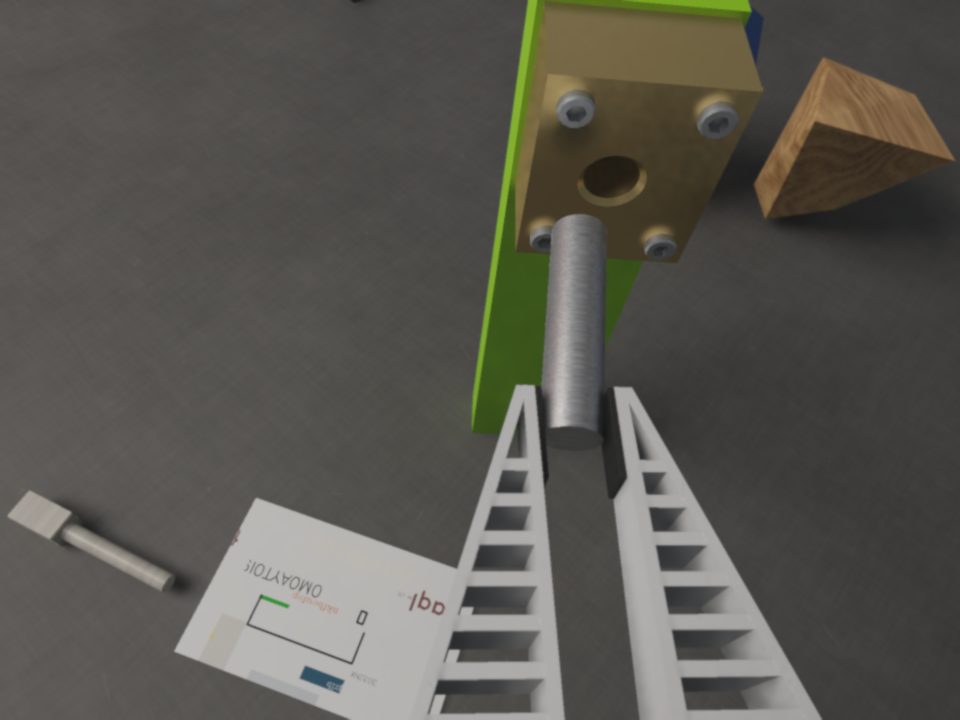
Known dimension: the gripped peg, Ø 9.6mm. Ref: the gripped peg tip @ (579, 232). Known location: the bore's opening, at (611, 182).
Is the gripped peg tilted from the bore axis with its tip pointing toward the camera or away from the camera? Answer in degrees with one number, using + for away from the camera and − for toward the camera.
-2
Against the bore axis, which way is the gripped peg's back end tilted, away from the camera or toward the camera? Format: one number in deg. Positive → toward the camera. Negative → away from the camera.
-2
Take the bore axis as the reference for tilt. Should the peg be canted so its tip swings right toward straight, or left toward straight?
Left
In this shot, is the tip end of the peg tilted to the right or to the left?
It's tilted to the right.
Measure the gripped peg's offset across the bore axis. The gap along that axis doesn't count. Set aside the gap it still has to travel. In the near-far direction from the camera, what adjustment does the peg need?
Move it farther from the camera.
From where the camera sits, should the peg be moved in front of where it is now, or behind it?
behind
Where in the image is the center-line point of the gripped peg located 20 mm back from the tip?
(575, 330)
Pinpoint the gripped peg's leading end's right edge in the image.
(607, 231)
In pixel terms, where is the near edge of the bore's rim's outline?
(610, 160)
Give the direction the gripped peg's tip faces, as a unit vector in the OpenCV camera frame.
[0.10, -0.88, 0.47]
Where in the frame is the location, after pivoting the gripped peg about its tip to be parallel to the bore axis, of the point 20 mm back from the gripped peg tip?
(586, 327)
